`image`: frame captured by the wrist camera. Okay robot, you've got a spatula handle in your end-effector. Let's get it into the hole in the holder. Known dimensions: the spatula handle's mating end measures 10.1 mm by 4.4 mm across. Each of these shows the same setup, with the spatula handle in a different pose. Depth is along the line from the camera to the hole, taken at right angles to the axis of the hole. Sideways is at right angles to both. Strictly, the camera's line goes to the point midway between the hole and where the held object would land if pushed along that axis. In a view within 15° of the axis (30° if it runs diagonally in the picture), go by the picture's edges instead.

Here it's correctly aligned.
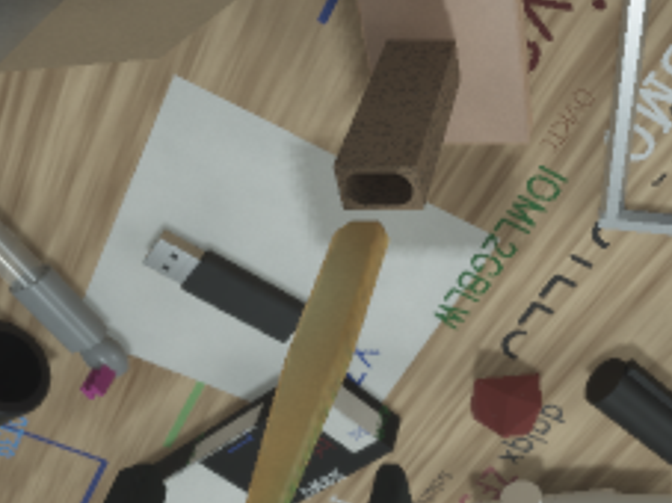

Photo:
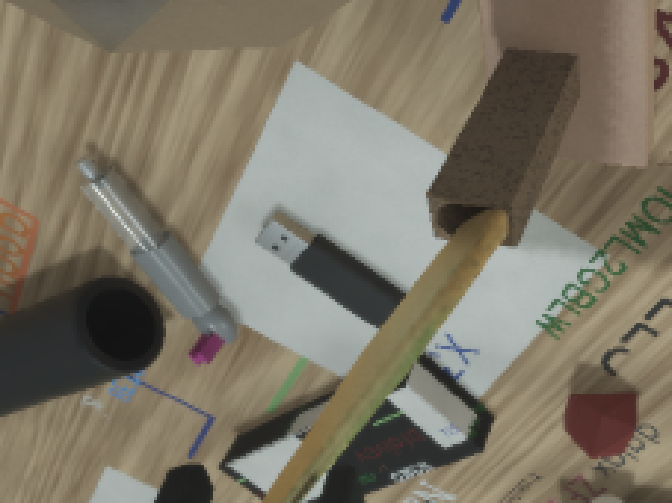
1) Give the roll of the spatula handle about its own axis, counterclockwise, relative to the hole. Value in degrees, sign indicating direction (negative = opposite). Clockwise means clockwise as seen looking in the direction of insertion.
+25

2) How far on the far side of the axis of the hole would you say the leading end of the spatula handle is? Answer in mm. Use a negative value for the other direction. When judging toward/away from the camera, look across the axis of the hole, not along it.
-4.4

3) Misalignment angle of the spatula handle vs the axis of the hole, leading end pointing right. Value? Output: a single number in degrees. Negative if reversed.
+9

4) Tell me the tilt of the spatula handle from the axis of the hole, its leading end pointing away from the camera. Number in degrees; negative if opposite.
-7

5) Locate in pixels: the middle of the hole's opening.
(471, 222)

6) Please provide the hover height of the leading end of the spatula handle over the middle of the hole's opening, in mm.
0.8 mm

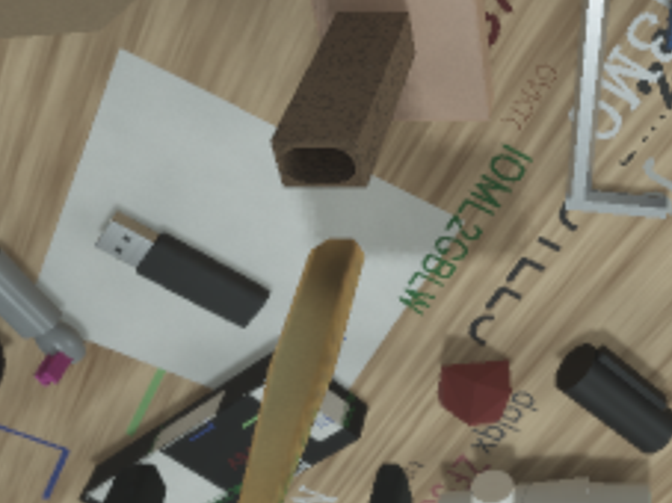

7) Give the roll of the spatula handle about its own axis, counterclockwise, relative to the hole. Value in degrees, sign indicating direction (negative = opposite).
0

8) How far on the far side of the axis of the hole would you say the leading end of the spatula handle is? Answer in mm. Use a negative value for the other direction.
+9.5

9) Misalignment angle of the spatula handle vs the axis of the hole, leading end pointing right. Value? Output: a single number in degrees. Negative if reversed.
-1

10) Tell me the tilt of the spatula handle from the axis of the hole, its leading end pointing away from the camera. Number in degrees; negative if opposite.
+6

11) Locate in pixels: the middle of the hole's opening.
(319, 165)

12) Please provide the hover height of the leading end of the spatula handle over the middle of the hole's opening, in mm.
7.3 mm

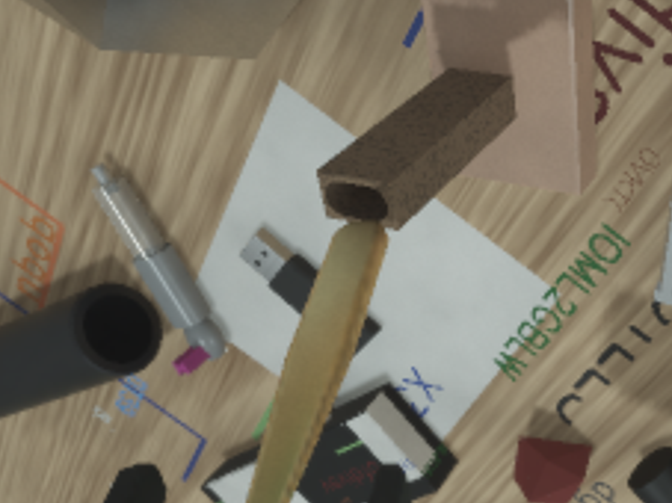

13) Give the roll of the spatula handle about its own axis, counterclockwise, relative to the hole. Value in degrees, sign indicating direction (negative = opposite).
-1

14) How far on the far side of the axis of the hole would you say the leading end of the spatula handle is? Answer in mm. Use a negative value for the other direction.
-1.5

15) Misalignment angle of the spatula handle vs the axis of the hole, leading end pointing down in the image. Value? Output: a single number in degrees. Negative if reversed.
-17

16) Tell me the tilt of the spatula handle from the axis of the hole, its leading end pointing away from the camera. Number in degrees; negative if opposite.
+10

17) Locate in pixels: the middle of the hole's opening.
(356, 201)

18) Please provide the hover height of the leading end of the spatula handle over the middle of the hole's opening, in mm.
3.9 mm

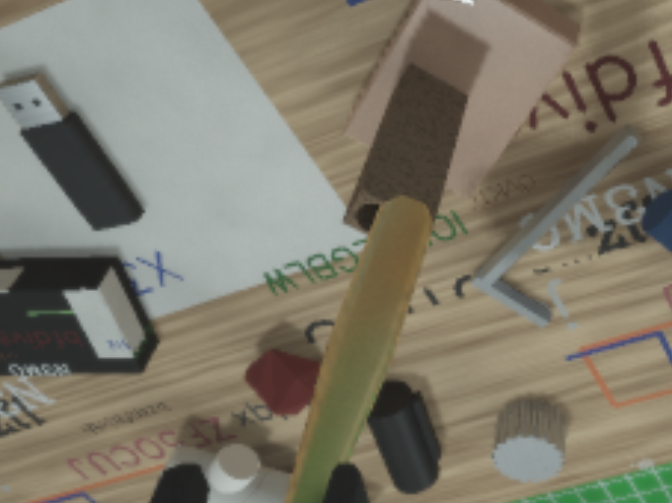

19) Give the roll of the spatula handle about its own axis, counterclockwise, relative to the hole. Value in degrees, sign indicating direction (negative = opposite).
+10

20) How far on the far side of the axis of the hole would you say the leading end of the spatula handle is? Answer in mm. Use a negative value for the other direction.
-19.5

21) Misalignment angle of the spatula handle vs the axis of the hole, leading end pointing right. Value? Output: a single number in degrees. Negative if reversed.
+1

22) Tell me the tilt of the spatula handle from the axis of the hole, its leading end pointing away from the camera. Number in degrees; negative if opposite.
-5

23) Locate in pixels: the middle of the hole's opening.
(387, 225)

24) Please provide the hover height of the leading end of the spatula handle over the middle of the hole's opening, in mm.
16.2 mm

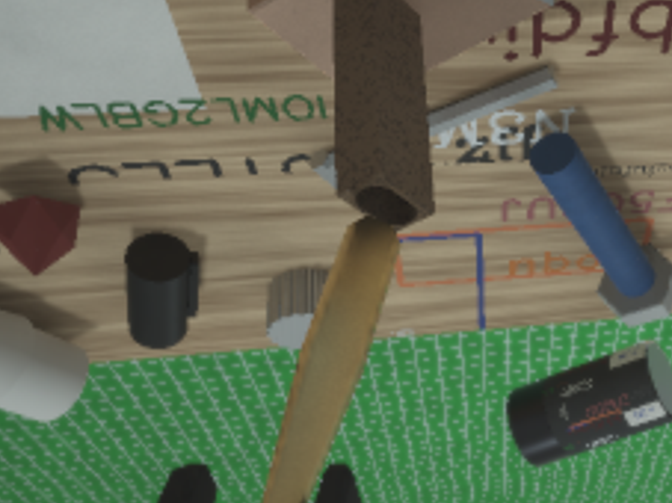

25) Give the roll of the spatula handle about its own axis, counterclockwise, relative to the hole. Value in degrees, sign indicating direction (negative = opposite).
+32

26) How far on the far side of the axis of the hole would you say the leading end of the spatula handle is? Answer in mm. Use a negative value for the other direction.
+1.2

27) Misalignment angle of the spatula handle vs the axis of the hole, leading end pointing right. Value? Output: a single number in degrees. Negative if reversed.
+12

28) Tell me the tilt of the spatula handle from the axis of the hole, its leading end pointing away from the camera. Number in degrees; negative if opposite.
+17

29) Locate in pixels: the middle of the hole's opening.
(386, 206)

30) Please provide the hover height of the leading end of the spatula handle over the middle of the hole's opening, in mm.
3.4 mm
